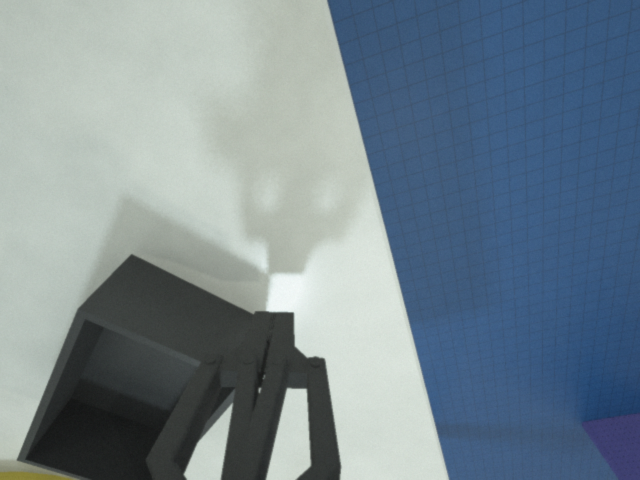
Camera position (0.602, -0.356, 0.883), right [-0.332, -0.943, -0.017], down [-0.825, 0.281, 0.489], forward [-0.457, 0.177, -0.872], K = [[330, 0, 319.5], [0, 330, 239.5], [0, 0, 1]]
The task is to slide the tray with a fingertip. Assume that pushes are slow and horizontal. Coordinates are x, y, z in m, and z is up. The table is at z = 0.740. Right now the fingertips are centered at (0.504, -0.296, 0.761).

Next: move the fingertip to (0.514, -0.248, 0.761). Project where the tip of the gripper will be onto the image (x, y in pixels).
(179, 327)

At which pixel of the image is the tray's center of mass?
(145, 381)

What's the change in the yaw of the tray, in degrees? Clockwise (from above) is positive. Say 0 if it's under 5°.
-13

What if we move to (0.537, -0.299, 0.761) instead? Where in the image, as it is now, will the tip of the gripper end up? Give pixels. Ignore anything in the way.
(252, 263)
